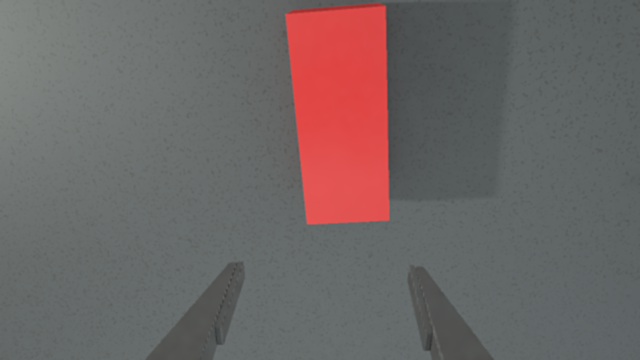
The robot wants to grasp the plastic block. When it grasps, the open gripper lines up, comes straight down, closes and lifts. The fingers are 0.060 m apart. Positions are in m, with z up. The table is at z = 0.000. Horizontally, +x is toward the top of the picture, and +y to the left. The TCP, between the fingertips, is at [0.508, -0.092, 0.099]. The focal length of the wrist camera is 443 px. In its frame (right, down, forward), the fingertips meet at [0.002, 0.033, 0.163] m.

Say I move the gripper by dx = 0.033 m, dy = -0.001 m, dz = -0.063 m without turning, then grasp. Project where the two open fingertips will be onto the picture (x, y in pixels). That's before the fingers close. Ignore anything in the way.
[268, 131] and [397, 133]

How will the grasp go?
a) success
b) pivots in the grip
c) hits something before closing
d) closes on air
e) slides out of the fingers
d

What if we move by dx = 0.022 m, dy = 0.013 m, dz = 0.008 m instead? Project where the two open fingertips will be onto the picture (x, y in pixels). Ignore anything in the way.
[197, 226] and [377, 230]

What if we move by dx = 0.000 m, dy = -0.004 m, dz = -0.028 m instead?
[266, 231] and [407, 233]

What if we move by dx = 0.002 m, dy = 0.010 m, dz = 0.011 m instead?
[210, 281] and [383, 285]

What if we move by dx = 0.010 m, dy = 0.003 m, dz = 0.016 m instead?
[223, 272] and [406, 276]

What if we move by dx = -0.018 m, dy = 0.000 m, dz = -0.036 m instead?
[262, 255] and [393, 258]

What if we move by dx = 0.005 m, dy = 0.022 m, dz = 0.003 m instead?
[181, 261] and [348, 264]

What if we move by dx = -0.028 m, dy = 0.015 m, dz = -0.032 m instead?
[230, 277] and [359, 280]

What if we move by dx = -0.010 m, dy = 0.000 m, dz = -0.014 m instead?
[253, 270] and [401, 273]
